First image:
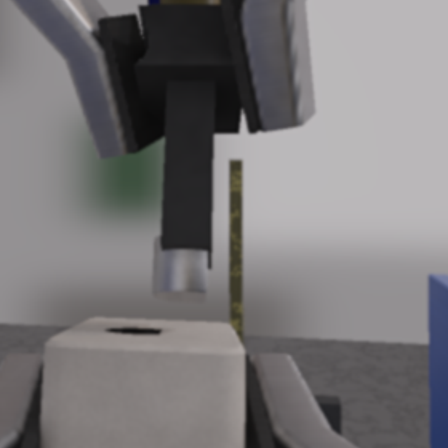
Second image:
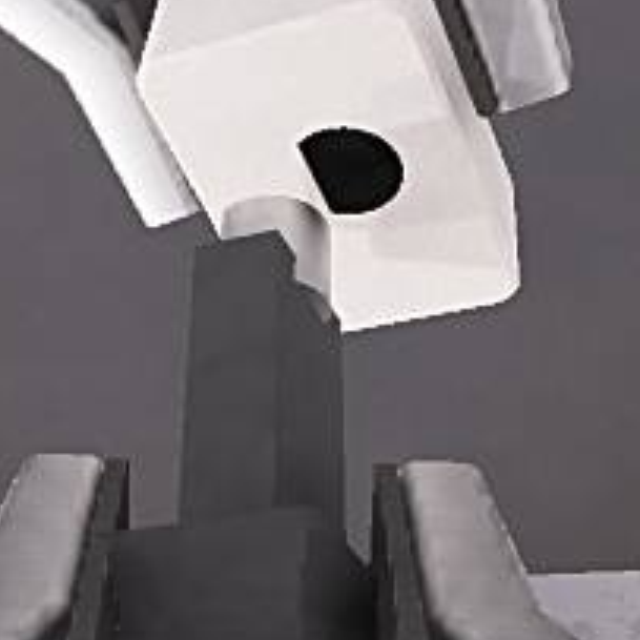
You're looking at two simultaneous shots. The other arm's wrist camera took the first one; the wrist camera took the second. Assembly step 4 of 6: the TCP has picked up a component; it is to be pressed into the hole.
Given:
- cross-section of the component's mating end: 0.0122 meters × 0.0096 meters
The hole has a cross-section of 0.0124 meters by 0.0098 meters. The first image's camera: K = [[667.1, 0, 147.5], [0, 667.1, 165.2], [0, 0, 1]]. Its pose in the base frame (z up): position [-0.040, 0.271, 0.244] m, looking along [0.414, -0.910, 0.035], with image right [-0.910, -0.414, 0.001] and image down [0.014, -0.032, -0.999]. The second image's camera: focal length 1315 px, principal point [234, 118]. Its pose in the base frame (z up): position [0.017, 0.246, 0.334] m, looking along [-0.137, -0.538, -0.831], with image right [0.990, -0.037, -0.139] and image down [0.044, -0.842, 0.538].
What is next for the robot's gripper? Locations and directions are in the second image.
Tilt the component's rear end 5 degrees left and 11 degrees towards the camera, pivoting on its tip. Shift the component 7.0 mm right and 3.5 mm towards the camera. Then slide it straight in.
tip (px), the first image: [186, 297]
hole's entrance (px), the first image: [140, 331]
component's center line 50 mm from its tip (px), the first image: [193, 46]
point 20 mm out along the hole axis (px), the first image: [144, 215]
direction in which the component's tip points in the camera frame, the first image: [-0.05, 0.93, -0.35]
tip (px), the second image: [271, 227]
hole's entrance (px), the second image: [345, 172]
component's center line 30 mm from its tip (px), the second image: [266, 503]
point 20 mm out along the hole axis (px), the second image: [333, 312]
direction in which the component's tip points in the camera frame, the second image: [0.03, -0.77, 0.63]
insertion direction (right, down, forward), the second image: [0.12, -0.63, 0.77]
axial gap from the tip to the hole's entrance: 6.0 mm
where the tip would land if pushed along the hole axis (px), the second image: [277, 188]
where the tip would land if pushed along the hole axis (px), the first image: [185, 332]

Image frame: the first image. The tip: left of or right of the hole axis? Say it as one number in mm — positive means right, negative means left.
7.8

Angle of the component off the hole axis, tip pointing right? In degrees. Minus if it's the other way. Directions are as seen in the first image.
-1
